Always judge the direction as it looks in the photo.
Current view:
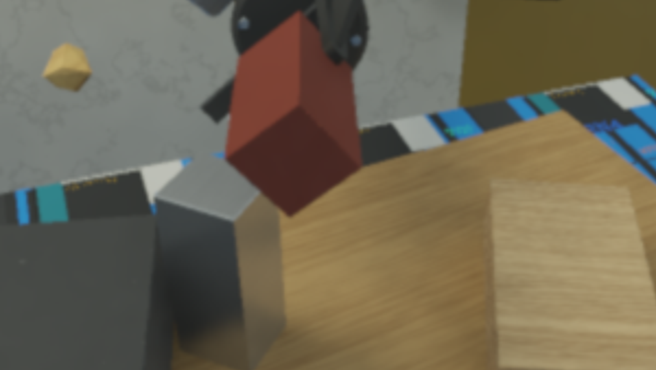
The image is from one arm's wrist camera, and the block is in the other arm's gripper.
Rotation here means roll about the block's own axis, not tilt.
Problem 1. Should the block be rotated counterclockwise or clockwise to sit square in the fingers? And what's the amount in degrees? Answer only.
3° counterclockwise
